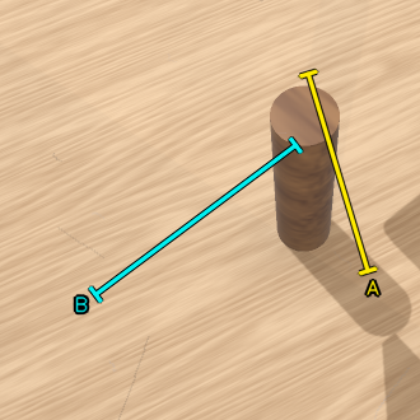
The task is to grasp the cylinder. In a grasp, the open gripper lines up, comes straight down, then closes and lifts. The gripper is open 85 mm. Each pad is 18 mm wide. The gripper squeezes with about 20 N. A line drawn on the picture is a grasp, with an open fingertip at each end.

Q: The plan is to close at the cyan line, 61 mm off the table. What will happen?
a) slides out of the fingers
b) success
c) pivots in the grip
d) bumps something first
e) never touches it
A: d
